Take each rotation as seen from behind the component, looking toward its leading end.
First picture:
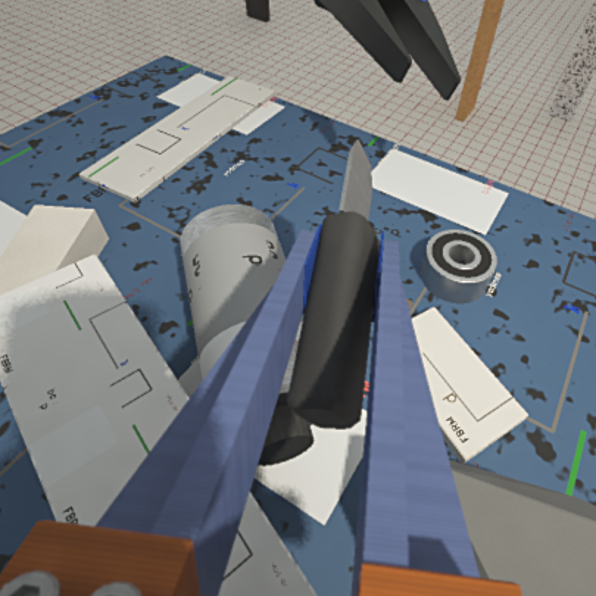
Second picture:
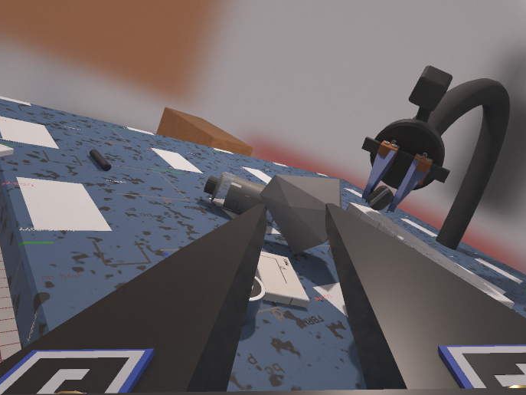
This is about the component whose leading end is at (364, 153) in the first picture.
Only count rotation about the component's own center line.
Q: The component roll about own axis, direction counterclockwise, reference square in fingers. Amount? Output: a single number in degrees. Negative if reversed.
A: 25
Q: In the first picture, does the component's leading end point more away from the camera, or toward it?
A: away
